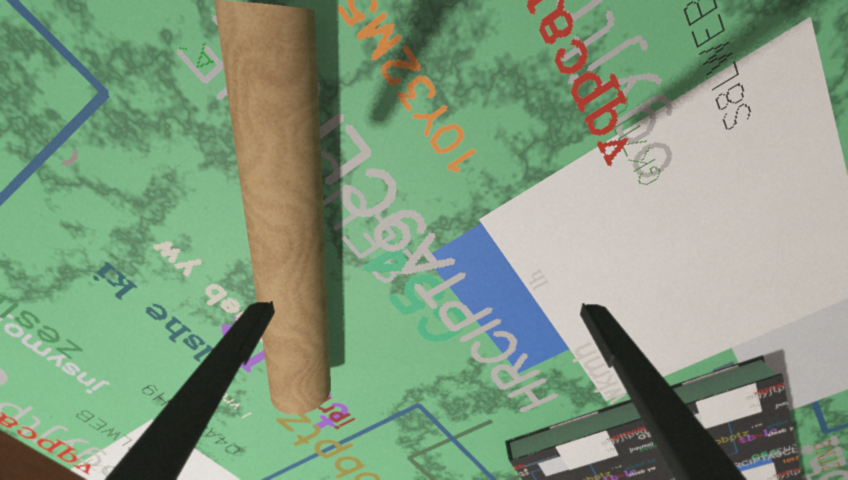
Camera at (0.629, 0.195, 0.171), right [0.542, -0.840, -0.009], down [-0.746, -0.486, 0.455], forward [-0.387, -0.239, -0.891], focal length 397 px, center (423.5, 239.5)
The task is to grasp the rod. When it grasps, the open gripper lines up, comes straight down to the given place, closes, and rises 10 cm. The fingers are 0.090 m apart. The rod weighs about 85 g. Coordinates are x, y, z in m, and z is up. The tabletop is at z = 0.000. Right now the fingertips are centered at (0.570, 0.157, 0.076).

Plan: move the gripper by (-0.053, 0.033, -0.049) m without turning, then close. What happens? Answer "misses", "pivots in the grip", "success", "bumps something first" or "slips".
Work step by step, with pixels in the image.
Open fingertips: (193, 287) and (399, 289)
Their height above the table: 0.027 m
Way in: clear.
The fingers overlap it by 0.005 m from their tips.
They meet a corner or a slope.
That's too steep for friction to hold.
Answer: slips

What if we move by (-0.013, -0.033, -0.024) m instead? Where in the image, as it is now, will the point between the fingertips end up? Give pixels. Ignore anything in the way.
(480, 332)

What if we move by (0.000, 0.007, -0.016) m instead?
(409, 269)
